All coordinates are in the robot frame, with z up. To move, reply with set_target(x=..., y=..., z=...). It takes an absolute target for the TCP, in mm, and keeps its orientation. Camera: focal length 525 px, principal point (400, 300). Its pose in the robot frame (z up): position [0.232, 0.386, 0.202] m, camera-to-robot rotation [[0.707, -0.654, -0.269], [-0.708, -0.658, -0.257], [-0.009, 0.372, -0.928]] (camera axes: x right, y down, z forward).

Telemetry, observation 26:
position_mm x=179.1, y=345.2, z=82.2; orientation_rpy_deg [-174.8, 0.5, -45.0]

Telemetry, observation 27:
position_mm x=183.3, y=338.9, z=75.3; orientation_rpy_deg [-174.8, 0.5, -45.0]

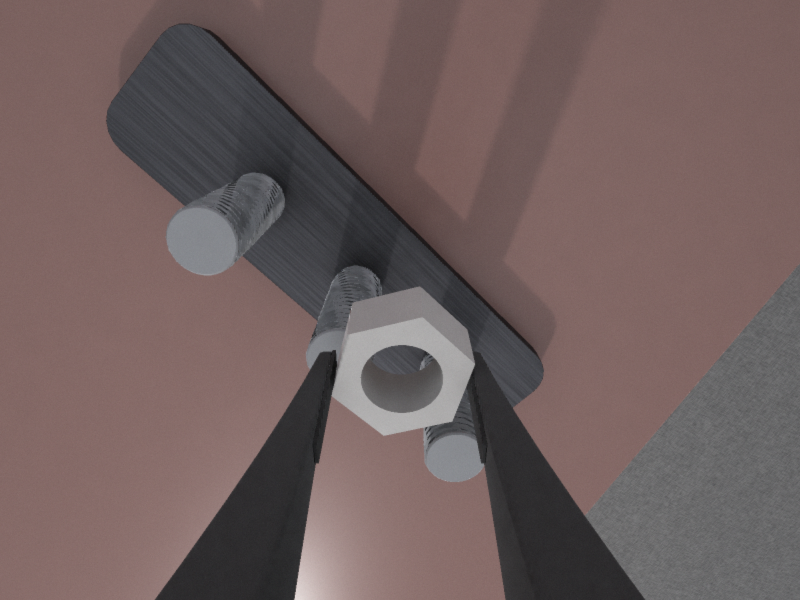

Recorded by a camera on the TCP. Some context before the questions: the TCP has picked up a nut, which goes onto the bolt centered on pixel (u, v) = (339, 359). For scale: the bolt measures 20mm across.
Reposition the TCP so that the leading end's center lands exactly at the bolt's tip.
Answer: set_target(x=165.7, y=346.8, z=71.7)
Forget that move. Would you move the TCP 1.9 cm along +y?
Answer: set_target(x=183.3, y=357.9, z=75.3)
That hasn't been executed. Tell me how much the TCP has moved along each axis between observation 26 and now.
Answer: x=4.2, y=-6.3, z=-6.9
